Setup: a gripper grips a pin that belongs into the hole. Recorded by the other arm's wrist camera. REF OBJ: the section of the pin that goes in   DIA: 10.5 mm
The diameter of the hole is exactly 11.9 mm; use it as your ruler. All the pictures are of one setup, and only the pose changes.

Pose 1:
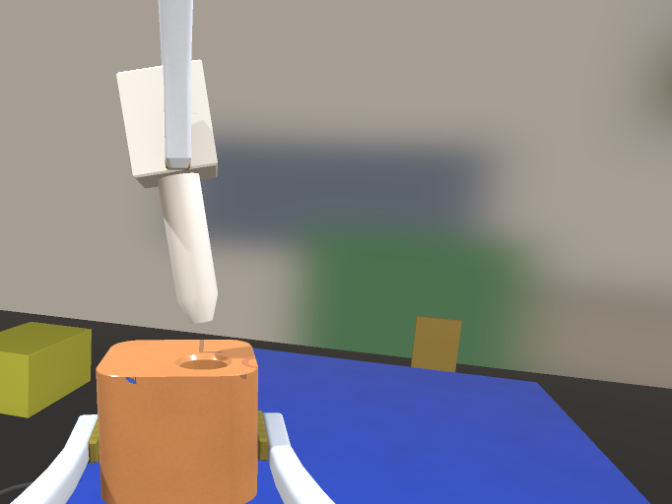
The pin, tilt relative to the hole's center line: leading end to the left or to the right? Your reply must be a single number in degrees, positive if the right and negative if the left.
9
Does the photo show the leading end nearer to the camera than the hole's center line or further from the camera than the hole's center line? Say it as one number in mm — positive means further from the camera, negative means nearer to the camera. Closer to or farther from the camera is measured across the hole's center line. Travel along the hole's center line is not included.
4.8
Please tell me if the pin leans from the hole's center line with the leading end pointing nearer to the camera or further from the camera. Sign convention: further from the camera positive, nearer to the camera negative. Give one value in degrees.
-6

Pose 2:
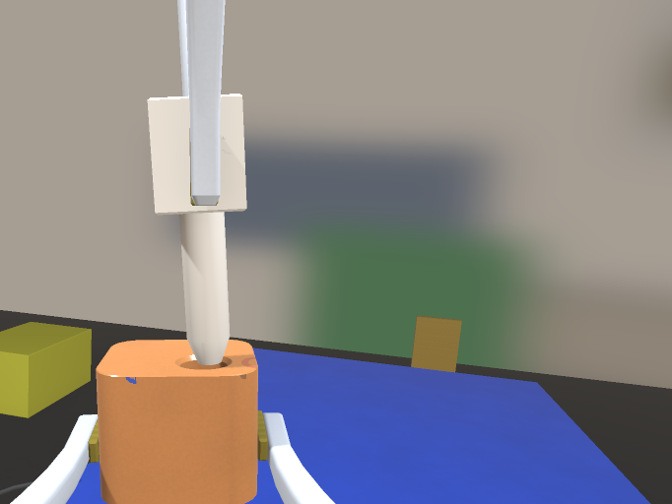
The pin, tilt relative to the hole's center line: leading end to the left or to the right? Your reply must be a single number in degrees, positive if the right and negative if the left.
3
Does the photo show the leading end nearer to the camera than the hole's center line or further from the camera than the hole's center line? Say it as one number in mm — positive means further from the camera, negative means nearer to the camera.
-1.1
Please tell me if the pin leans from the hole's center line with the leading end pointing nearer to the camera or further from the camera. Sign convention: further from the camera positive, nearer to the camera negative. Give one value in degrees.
1

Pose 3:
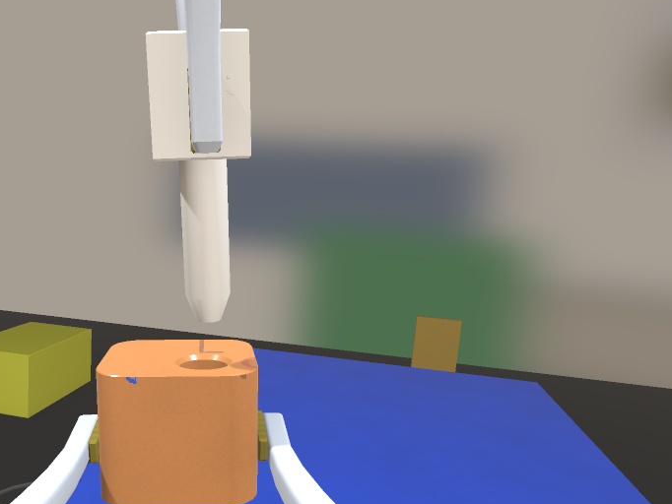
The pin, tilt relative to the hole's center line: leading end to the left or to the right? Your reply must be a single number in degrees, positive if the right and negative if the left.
2
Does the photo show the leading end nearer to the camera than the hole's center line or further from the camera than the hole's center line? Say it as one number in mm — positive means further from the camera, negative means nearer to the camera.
-5.3
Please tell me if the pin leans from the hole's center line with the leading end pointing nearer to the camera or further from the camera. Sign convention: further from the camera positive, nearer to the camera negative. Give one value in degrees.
5

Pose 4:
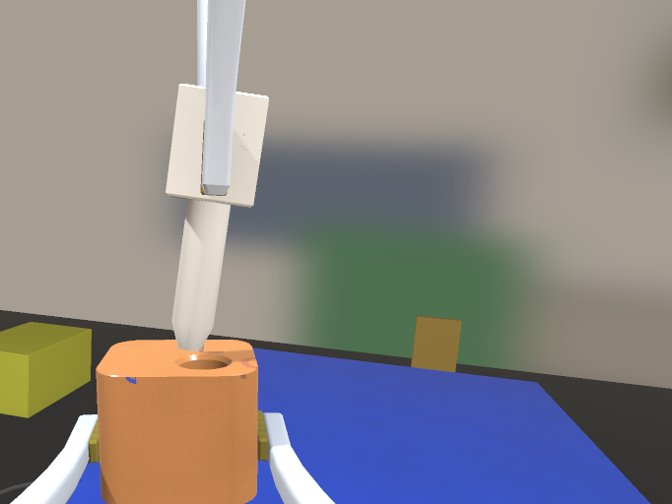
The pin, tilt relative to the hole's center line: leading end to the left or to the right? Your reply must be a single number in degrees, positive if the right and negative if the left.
-8
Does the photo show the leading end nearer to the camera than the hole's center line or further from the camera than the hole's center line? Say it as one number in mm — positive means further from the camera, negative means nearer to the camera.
2.7
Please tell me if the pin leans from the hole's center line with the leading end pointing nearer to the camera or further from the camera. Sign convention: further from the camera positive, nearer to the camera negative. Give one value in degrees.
0

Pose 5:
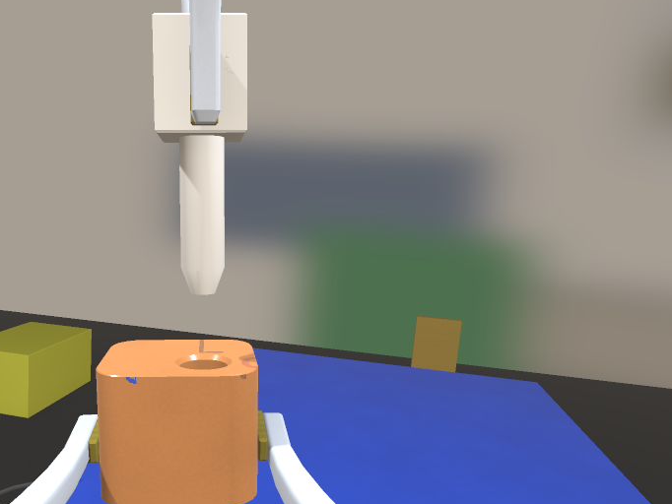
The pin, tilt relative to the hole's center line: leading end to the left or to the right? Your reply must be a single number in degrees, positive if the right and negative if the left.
0
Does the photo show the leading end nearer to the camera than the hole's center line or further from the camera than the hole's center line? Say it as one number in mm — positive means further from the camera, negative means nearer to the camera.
0.0
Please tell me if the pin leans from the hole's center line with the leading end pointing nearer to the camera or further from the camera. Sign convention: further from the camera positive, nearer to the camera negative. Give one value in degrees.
0

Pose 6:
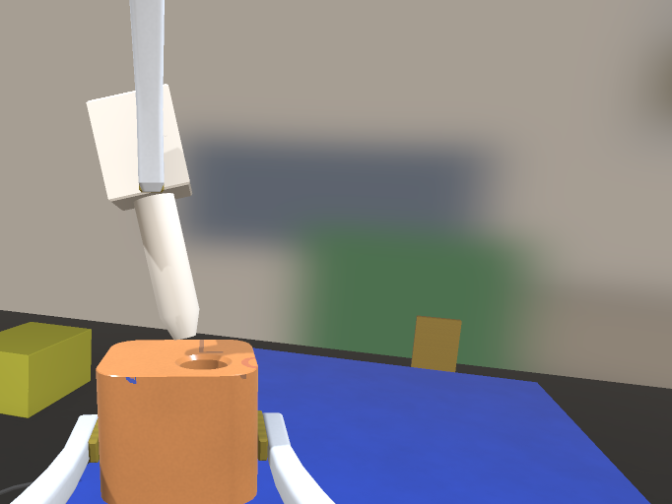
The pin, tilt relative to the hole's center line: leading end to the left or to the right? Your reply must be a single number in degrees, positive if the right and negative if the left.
12
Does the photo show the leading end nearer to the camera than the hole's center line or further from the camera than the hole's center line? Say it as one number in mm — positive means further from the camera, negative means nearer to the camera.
7.1
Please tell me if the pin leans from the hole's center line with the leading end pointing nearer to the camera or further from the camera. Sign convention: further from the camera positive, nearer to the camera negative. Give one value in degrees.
-8

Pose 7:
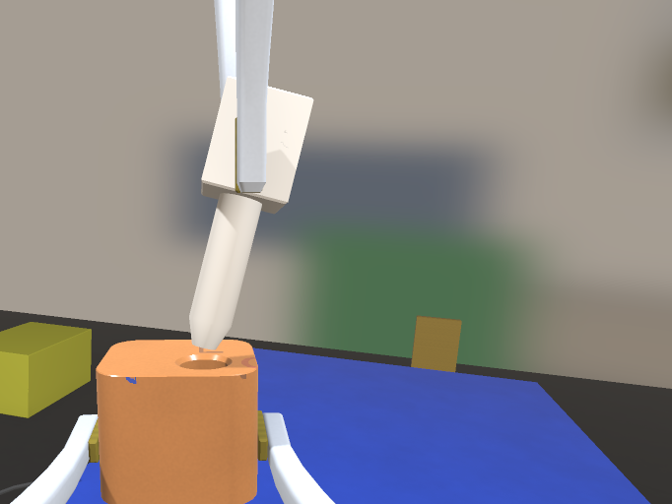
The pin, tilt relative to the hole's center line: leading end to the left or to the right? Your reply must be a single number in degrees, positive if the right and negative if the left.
-15
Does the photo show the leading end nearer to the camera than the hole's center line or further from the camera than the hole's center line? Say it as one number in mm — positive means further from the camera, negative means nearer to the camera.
-3.0
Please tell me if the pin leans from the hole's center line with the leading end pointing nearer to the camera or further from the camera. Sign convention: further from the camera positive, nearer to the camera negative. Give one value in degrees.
-8

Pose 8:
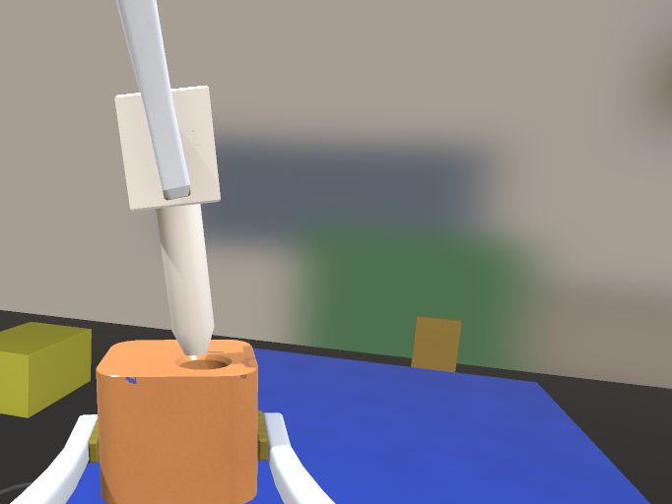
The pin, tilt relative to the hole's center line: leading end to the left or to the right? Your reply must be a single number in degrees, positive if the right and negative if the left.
6
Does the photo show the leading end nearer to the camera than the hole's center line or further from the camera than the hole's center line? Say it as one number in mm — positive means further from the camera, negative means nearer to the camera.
1.1
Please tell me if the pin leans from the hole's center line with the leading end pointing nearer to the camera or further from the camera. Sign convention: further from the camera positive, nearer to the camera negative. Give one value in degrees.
3
